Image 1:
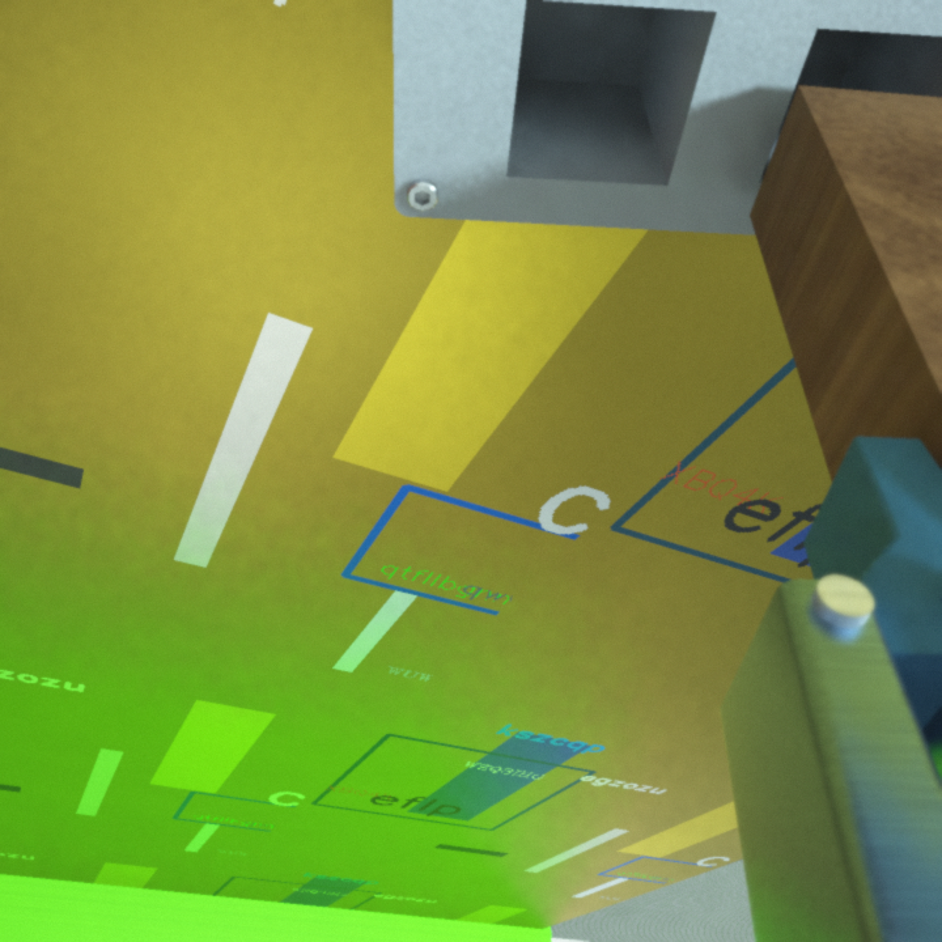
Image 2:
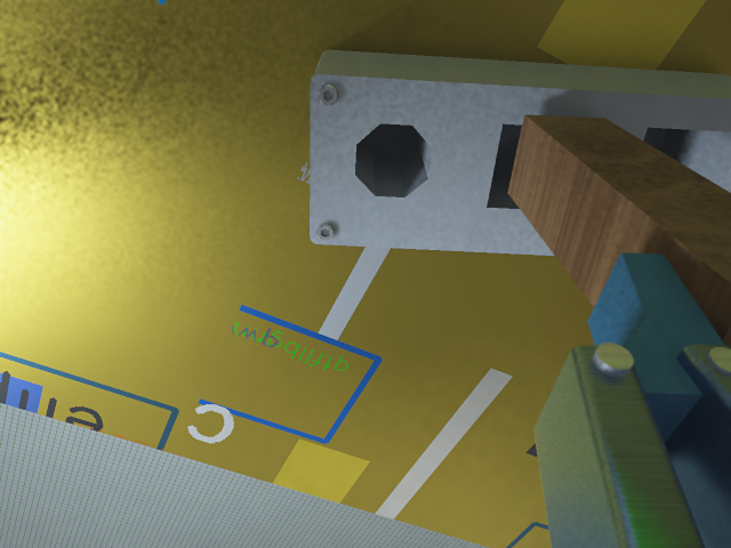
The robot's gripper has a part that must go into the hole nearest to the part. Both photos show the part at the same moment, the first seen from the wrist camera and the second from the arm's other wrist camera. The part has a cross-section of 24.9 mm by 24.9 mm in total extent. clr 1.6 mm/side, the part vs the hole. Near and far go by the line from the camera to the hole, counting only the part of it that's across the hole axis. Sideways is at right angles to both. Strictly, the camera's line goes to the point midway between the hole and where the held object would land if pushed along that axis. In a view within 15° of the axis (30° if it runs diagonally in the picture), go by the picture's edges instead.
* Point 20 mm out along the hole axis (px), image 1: [901, 176]
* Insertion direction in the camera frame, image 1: [0.00, -0.77, 0.64]
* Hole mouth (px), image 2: [537, 169]
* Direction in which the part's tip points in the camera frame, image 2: [-0.06, -0.52, 0.85]
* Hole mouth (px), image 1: [862, 116]

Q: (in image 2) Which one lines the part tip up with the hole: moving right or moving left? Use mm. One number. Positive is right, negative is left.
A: -3.2

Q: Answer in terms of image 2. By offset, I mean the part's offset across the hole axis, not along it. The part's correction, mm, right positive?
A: -3.2 mm
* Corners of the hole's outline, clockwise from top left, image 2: [502, 124], [591, 129], [568, 211], [486, 207]
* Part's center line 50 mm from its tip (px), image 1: [927, 344]

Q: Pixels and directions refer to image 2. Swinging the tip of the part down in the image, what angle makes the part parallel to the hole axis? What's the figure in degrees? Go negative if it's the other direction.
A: 0
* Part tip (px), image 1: [840, 160]
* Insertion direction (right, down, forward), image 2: [-0.01, -0.52, 0.86]
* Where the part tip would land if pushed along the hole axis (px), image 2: [550, 152]
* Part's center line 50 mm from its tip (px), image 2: [634, 228]
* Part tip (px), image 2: [554, 156]

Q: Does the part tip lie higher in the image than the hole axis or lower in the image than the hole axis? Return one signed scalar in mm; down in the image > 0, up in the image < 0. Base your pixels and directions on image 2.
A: -5.9

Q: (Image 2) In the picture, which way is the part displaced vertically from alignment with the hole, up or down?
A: Up

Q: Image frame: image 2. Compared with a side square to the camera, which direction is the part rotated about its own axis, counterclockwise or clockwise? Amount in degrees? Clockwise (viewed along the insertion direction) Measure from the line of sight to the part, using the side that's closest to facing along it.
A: Counterclockwise, 35°
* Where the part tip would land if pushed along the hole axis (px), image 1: [833, 147]

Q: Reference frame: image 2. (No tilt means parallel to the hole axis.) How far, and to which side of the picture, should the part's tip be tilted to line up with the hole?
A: 3° to the right

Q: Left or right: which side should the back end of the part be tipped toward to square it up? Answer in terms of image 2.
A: Left

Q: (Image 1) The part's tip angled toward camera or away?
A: away

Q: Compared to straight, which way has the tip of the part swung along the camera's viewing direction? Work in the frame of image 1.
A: Away from the camera
